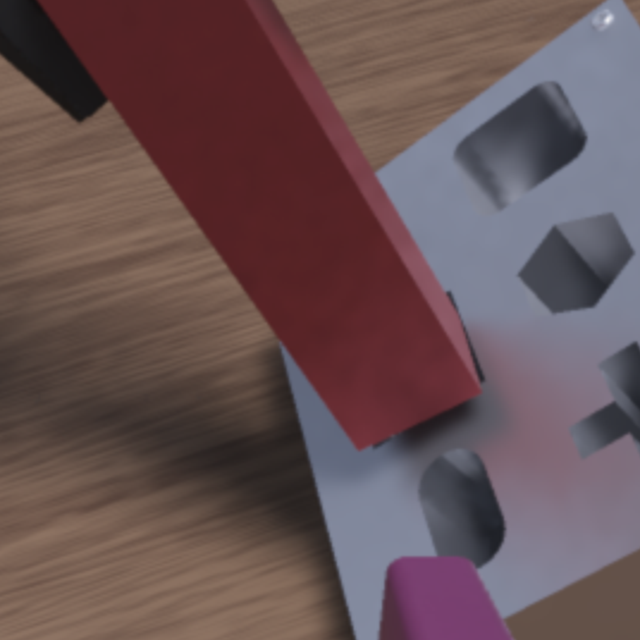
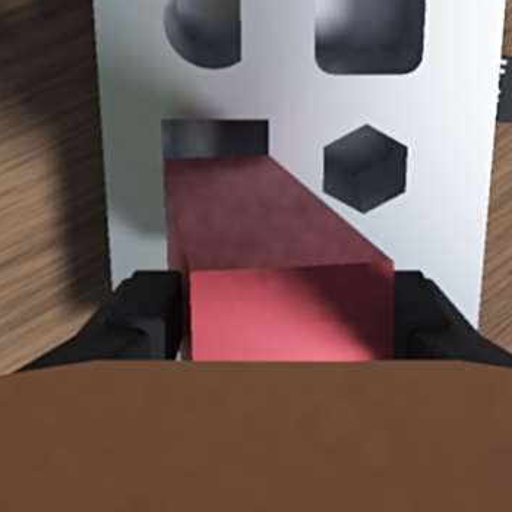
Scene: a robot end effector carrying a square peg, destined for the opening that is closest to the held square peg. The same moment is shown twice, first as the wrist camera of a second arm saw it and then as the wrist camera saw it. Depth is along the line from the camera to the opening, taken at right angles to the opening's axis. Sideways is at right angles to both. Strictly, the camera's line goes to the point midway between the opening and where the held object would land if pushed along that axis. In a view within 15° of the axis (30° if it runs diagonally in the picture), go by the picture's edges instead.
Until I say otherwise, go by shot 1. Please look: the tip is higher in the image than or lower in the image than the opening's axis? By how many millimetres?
Lower, 2.5 mm
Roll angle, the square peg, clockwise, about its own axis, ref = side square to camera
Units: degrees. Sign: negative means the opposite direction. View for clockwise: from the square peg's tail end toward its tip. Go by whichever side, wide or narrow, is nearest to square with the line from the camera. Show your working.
Across its tip, its midline runs from [351, 411] to [470, 353]
Square to the camera, that would run from [353, 418] to [466, 346]
So it's rolled about 11° clockwise
Final answer: +11
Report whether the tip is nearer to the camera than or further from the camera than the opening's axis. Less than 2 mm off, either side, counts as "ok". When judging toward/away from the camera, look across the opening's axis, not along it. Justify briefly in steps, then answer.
Shot 1: tip at [409, 382], opening at [412, 369]
Shot 2: tip at [218, 208], opening at [216, 169]
Let g be the gap along the axis, d the offset away from shot 1's camera, and s the offset downward in shot 1
s ≈ 2.5 mm
In shot 1 it looks -1.6 mm out along the axis: 0.71 g + 0.7 d = -1.6
In shot 2 it looks 10.1 mm out along the axis: 0.35 g - 0.79 d + 0.5 s = 10.1
Solving: g = 6.1 mm, d = -8.5 mm
Final answer: Nearer
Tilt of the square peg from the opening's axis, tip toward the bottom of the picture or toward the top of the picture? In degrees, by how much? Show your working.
Tip at [409, 382]
50 mm back along its center line: [294, 204]
If it were straight, that would be at [267, 258]
The difference has a component of 58.4 px toward the top of the picture
At about 5.41 px/mm, that's 58.4 / 5.41 = 10.8 mm
Its tail end leans asin(10.8 / 50) = 12° that way, so its tip points toward the bottom of the picture
Final answer: Down, 12 degrees
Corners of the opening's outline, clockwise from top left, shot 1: [346, 359], [450, 289], [485, 380], [373, 450]
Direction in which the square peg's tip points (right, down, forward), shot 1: [0.55, 0.62, 0.56]
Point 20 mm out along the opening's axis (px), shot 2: [211, 197]
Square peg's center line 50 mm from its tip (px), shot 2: [239, 251]
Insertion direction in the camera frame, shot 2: [0.00, -0.33, 0.94]
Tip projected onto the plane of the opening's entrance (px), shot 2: [219, 200]
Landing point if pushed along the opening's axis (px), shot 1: [424, 396]
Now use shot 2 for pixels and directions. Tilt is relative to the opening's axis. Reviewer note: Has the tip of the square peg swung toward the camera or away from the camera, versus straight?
The tip has swung 13° away from the camera.
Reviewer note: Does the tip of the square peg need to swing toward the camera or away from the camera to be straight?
The tip needs to swing 13° toward the camera.
